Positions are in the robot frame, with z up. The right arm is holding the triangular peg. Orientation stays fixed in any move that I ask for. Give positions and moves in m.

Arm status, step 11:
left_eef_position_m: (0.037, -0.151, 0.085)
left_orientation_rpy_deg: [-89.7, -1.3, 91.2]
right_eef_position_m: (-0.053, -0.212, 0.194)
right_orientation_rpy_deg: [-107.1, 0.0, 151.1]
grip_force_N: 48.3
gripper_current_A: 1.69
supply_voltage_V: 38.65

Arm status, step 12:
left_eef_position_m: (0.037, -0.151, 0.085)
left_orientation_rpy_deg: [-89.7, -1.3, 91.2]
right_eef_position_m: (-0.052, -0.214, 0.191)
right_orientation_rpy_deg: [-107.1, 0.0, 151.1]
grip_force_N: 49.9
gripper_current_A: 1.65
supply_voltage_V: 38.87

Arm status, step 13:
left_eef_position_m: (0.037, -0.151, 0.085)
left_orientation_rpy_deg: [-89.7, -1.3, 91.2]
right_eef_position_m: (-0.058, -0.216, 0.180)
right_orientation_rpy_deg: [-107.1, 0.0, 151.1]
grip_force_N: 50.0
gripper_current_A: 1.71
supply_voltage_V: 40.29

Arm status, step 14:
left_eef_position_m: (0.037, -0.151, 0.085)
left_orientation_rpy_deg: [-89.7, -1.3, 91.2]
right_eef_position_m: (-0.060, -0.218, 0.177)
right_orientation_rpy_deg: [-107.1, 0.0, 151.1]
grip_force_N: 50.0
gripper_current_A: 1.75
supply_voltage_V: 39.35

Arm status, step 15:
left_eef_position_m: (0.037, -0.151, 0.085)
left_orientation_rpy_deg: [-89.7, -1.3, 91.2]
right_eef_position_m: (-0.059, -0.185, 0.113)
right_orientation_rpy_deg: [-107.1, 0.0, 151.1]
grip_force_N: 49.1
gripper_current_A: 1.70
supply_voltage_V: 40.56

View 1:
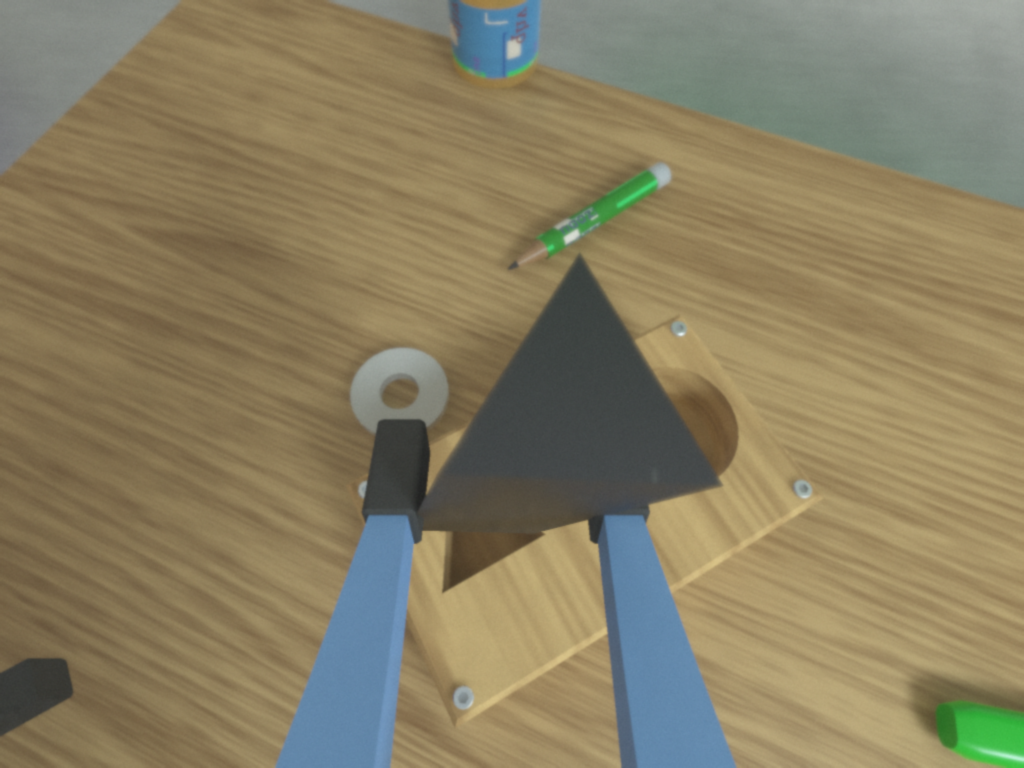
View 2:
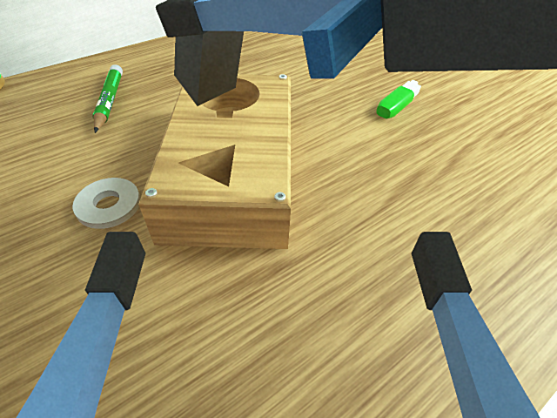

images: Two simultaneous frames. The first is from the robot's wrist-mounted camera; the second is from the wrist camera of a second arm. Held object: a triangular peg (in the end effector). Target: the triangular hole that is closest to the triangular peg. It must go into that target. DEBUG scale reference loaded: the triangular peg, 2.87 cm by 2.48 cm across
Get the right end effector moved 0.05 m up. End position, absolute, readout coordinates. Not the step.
(-0.059, -0.185, 0.163)

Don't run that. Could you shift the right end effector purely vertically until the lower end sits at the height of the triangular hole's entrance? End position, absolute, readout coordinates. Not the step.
(-0.059, -0.185, 0.069)

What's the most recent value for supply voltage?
40.56 V

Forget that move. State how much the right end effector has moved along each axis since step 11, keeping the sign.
(-0.006, 0.027, -0.081)

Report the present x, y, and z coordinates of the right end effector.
(-0.059, -0.185, 0.113)
